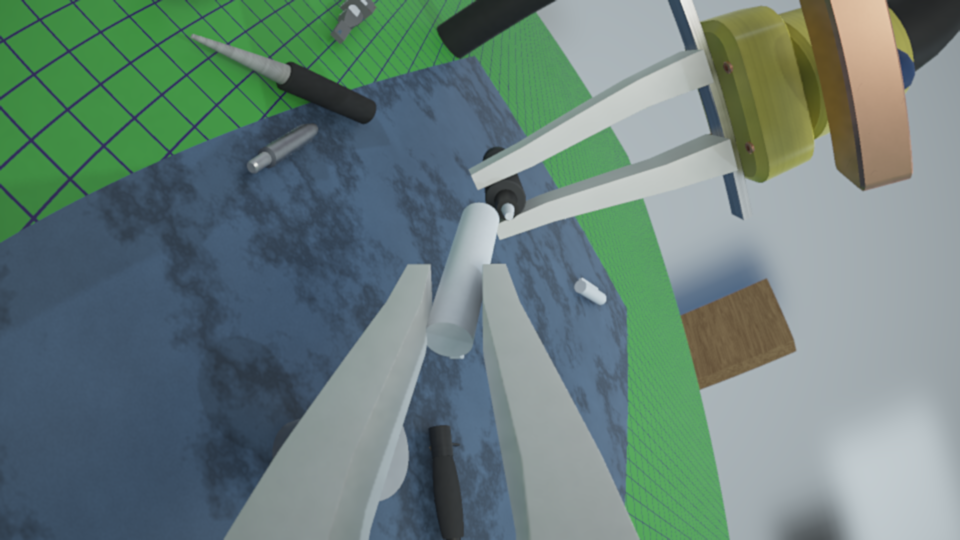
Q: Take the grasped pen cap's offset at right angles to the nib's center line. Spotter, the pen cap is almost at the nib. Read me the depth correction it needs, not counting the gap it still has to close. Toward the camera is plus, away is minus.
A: -1.2 mm

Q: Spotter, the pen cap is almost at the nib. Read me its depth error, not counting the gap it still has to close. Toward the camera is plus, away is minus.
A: +1.2 mm

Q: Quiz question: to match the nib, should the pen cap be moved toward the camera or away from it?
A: Away from it

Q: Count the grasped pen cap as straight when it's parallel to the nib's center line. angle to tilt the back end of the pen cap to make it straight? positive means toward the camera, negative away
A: +15°

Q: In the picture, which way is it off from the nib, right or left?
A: left

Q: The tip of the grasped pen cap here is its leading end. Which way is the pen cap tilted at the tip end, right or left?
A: Right

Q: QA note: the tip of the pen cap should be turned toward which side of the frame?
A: Left

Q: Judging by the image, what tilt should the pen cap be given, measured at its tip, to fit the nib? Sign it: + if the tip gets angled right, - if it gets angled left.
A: -10°
